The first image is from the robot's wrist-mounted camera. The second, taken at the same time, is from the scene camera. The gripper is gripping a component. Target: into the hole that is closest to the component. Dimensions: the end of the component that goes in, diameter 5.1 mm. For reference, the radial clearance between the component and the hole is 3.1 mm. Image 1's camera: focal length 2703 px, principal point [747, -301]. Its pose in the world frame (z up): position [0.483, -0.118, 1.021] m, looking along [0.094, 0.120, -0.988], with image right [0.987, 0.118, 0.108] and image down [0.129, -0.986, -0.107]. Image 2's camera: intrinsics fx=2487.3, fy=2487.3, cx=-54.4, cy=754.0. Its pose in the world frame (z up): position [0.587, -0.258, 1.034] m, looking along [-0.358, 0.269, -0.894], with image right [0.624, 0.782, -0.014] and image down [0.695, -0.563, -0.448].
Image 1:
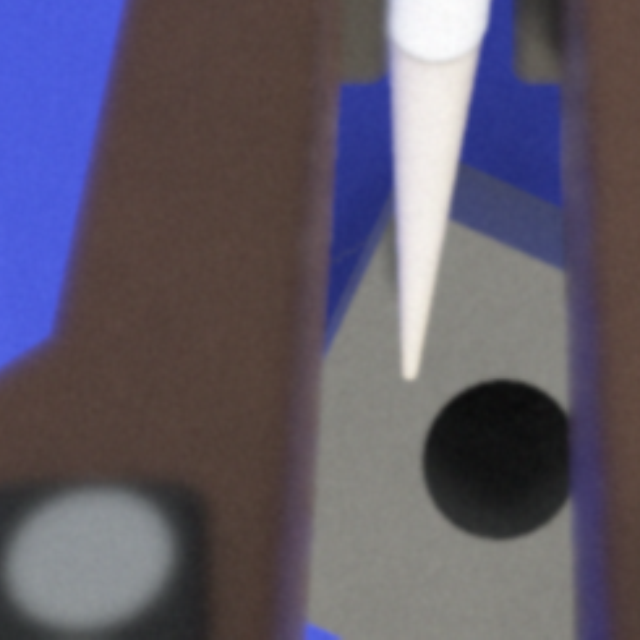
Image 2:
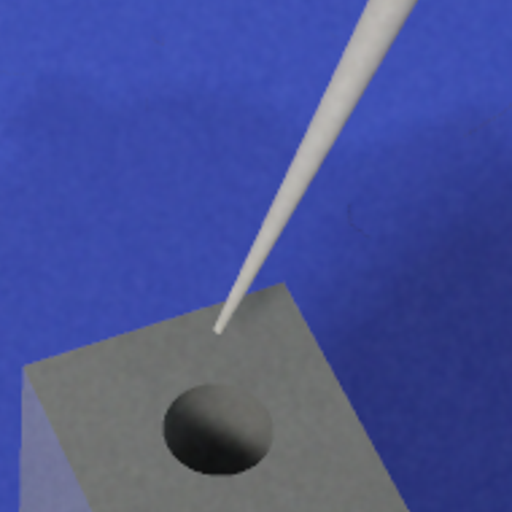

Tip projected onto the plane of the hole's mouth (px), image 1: [410, 364]
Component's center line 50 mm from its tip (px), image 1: [434, 40]
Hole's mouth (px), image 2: [218, 429]
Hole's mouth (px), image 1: [501, 459]
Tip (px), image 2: [218, 330]
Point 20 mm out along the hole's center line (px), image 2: [236, 309]
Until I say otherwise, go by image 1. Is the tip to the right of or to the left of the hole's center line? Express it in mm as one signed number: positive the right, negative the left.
-7
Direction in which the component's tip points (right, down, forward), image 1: [-0.13, 0.57, 0.81]
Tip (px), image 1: [409, 371]
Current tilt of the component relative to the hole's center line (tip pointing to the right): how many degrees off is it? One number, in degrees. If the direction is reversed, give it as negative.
-2
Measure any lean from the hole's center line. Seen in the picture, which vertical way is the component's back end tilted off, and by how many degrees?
Up, 28°
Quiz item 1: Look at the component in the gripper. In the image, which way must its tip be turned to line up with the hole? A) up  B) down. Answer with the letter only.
A
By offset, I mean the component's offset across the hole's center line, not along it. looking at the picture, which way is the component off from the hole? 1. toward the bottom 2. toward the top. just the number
2
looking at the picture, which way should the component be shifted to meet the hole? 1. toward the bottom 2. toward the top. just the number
1
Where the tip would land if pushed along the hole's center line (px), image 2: [214, 353]
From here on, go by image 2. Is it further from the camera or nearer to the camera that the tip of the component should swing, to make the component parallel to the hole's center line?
Further
